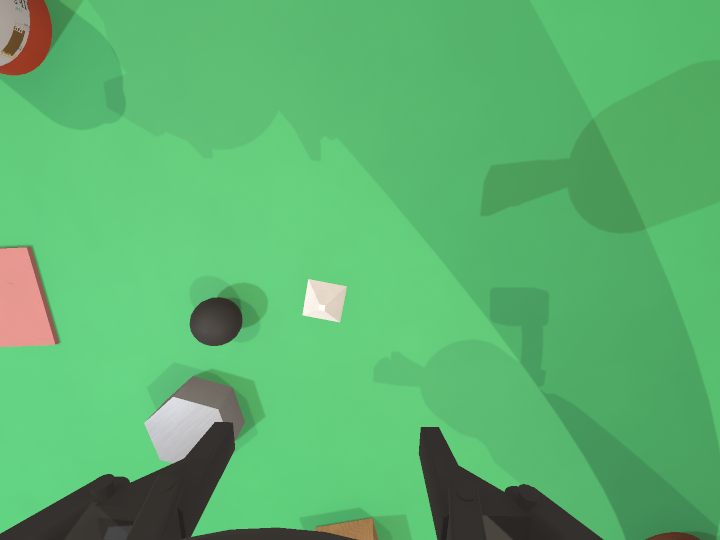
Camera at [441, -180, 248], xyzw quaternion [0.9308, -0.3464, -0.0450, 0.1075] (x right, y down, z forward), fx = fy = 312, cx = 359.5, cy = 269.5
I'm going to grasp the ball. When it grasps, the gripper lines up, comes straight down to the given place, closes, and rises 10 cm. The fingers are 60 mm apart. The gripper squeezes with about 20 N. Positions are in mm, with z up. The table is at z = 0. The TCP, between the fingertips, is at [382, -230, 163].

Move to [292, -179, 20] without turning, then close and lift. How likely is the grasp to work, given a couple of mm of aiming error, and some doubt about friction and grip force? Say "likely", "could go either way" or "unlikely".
likely

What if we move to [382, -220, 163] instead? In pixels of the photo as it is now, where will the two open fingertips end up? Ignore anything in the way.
[212, 415] and [400, 420]

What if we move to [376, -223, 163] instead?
[204, 432] and [390, 436]

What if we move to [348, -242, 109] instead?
[246, 409] and [362, 412]

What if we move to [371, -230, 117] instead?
[256, 376] and [384, 379]
